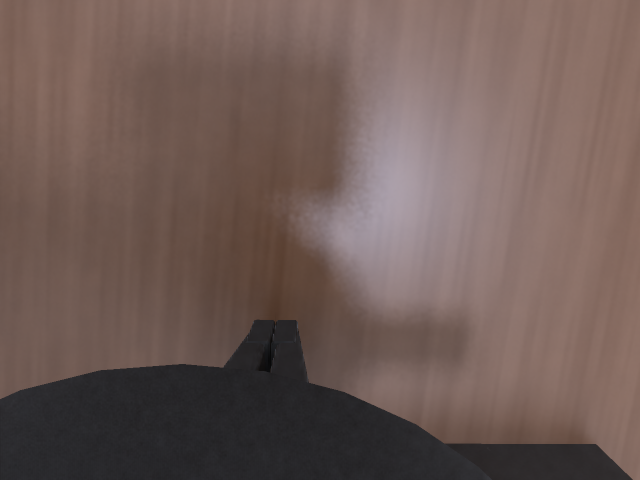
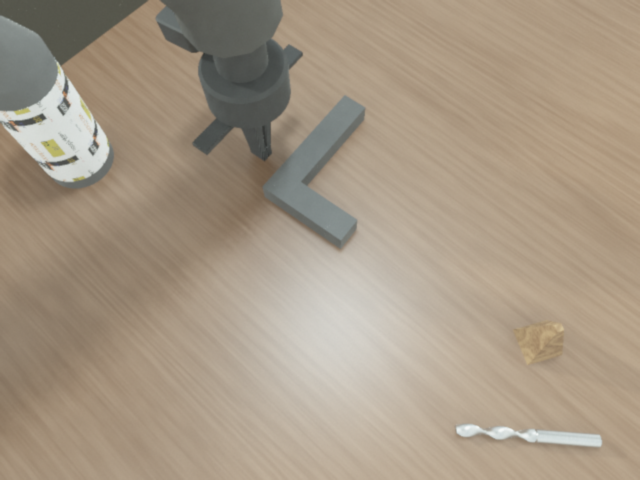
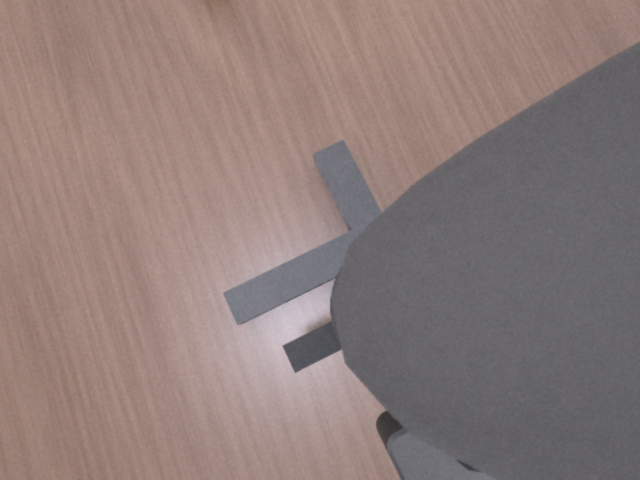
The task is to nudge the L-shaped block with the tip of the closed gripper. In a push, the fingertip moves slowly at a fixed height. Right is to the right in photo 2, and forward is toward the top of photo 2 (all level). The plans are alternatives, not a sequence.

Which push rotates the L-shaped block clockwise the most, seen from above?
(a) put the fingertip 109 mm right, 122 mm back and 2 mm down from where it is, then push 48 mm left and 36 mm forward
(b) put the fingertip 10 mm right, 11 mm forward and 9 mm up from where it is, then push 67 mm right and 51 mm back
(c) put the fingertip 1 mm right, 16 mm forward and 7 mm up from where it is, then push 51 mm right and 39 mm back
(a)

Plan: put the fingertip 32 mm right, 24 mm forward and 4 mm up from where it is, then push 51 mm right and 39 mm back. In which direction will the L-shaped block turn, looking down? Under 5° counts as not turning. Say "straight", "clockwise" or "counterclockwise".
clockwise

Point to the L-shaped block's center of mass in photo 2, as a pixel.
(317, 172)

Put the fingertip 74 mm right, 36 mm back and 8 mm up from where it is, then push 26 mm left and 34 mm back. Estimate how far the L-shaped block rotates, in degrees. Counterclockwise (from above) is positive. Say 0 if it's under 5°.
-6

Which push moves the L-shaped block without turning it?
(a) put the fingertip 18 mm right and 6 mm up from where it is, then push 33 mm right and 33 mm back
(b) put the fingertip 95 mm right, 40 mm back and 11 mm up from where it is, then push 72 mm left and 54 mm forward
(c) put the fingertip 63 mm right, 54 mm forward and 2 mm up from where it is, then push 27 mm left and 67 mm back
(c)

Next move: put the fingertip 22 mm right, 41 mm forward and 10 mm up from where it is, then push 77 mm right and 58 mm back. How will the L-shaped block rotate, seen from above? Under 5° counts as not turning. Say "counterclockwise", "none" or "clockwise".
clockwise

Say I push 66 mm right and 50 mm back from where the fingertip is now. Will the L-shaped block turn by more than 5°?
Yes

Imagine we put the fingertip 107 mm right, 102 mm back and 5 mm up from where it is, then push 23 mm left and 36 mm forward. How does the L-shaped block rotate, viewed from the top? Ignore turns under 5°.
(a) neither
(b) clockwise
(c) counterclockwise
a

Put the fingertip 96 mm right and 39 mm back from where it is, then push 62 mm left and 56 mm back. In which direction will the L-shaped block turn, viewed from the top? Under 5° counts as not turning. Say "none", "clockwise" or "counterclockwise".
clockwise

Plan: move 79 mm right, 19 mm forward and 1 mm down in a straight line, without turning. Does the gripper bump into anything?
Yes
